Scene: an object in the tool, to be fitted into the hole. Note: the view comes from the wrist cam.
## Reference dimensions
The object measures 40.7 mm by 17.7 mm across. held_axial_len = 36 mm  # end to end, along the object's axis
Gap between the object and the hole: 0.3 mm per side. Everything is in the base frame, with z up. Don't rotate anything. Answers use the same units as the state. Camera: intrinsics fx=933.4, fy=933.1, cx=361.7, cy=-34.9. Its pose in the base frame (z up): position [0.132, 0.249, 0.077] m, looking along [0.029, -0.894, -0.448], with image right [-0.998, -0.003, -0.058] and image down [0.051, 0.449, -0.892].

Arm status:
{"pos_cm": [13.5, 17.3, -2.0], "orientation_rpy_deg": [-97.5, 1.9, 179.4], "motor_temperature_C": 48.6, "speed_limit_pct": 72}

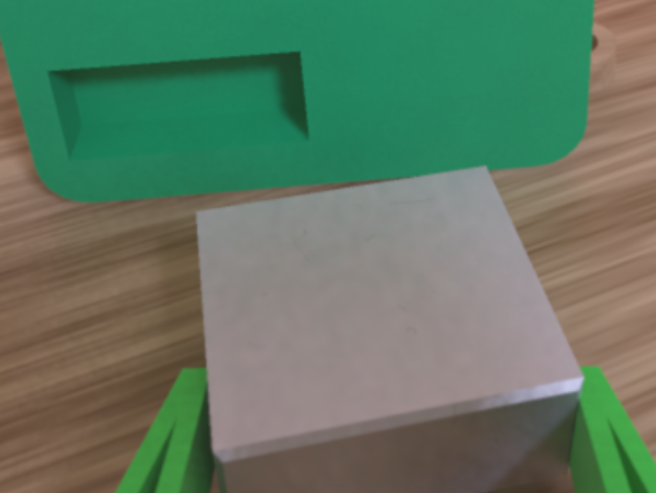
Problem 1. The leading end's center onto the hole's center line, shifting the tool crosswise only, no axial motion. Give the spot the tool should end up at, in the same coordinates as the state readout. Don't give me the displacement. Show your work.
Now at [13.5, 17.3, -2.0]
Move by [2.6, 0.1, 0.4]
x: 13.5 + 2.6 = 16.1
y: 17.3 + 0.1 = 17.4
z: -2.0 + 0.4 = -1.6
So: [16.1, 17.4, -1.6]
